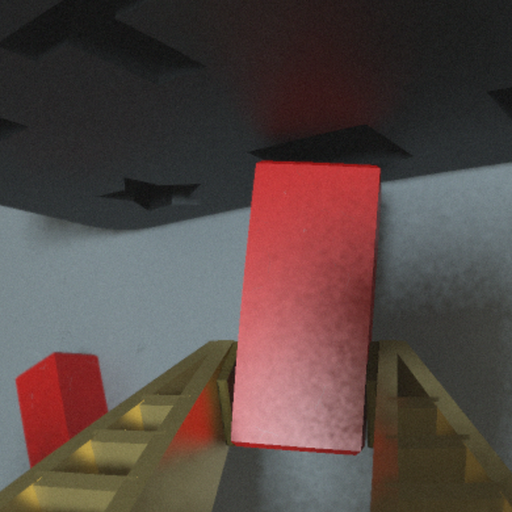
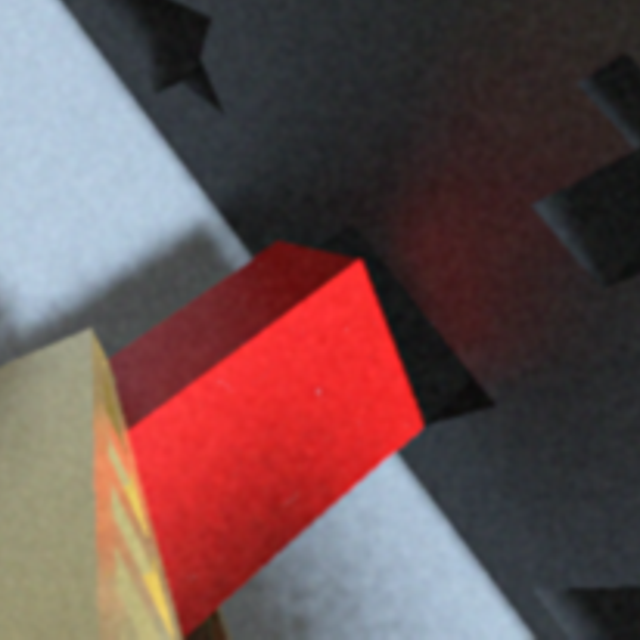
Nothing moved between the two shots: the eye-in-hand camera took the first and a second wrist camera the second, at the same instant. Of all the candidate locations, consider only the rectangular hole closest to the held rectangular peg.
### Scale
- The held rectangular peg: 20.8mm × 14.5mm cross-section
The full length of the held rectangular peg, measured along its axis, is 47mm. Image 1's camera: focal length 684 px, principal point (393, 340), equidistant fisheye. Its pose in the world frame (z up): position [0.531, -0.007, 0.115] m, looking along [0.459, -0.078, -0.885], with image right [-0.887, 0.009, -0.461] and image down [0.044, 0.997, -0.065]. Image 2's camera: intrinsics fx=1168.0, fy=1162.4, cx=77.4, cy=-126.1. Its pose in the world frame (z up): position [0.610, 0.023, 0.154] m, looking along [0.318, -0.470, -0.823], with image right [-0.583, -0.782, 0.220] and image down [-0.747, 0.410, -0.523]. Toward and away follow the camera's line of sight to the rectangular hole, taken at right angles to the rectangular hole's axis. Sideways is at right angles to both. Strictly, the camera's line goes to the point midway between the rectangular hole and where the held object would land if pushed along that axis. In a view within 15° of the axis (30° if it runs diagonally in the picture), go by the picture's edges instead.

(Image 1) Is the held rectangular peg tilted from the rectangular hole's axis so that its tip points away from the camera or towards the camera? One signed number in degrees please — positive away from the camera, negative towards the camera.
1
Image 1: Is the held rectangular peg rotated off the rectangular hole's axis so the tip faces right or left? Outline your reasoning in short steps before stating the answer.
Tip at (322, 175)
30 mm back along its center line: (307, 345)
If it were straight, that would be at (321, 345)
The difference has a component of 13.0 px left
At about 5.92 px/mm, that's 13.0 / 5.92 = 2.2 mm
Its back end leans asin(2.2 / 30) = 4° that way, so its tip points right
Final answer: Right
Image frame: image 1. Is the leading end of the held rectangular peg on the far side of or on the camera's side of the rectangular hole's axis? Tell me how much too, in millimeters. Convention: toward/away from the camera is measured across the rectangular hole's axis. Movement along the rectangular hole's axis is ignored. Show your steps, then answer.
Image 1: tip at (322, 175), rectangular hole at (331, 153)
Image 2: tip at (351, 327), rectangular hole at (388, 327)
Let g be the gap along the axis, d the offset away from image 1's camera, and s the offset to the right in image 1
s ≈ -1.5 mm
In image 1 it looks 3.9 mm out along the axis: 0.94 g + 0.34 d = 3.9
In image 2 it looks -2.7 mm across the axis (down is positive): -0.65 d + 0.76 s = -2.7
Solving: g = 3.3 mm, d = 2.4 mm
Final answer: Far side, 2.4 mm
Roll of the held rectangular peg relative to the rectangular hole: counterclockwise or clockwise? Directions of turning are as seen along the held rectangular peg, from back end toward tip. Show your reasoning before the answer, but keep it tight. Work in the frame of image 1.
Across its tip, its midline runs from (268, 173) to (376, 178)
Matched to the rectangular hole, that would run from (278, 181) to (369, 169)
So it's rolled about 27° clockwise
Final answer: Clockwise
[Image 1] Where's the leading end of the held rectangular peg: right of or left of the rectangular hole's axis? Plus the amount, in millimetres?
Left, 1.5 mm
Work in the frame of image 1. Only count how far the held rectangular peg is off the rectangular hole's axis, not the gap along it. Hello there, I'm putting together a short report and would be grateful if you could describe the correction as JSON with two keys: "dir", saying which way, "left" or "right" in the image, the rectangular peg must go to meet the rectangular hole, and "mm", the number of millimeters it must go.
{"dir": "right", "mm": 1.5}
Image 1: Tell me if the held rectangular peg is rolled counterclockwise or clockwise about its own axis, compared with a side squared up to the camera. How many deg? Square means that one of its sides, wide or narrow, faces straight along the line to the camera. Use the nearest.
Counterclockwise, 8°
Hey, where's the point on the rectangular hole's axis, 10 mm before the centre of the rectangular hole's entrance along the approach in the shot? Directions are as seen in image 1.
(330, 208)
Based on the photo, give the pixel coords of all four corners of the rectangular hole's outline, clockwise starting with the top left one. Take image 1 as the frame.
(246, 152), (365, 123), (414, 156), (303, 177)
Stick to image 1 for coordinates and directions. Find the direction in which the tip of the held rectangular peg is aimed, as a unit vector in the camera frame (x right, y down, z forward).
[0.06, -0.99, 0.10]
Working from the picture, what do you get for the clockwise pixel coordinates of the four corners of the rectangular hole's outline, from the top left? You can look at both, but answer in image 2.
(296, 260), (353, 223), (497, 406), (422, 427)
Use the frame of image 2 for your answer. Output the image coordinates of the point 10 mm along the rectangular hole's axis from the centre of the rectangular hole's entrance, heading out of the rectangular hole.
(331, 379)
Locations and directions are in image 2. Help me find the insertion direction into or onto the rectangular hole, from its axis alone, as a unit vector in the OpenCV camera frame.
[0.78, -0.41, 0.47]
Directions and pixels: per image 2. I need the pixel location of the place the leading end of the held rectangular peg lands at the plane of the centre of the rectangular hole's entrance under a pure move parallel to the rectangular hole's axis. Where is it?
(370, 310)
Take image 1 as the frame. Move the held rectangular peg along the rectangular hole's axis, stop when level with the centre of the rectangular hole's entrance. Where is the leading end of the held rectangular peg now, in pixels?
(322, 158)
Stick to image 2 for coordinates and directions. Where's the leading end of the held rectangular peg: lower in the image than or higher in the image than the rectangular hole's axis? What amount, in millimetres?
Higher, 2.7 mm
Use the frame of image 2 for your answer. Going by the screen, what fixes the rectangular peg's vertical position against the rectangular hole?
Bring it lower
